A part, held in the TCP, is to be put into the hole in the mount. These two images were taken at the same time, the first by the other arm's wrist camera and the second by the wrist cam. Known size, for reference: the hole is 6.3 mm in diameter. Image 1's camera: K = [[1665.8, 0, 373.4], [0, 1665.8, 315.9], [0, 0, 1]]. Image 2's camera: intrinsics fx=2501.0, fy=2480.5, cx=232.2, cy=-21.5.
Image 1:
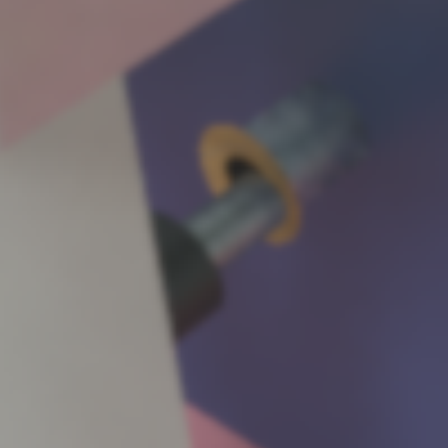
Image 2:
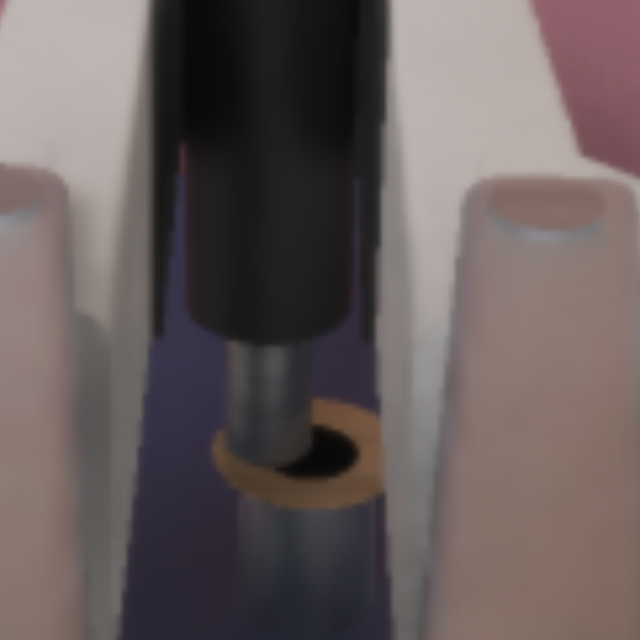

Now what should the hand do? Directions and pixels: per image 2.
Move the part 2.6 mm to the right. Then slide it straight in.
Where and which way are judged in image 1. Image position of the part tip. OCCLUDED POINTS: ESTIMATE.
[269, 195]
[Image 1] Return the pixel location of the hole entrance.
[249, 184]
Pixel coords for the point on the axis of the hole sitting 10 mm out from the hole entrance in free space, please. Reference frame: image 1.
[168, 245]
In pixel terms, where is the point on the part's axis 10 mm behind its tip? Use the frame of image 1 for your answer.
[189, 256]
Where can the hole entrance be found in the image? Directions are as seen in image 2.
[309, 452]
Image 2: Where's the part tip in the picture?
[267, 451]
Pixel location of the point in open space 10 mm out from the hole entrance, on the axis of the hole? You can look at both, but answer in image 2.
[313, 316]
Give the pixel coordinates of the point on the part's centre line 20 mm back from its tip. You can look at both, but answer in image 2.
[269, 171]
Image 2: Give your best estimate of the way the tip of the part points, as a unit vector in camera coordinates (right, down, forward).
[0.00, 0.92, 0.40]
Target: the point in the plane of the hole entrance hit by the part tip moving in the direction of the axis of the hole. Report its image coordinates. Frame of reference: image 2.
[267, 453]
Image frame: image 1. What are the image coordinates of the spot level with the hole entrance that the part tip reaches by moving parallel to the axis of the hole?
[270, 193]
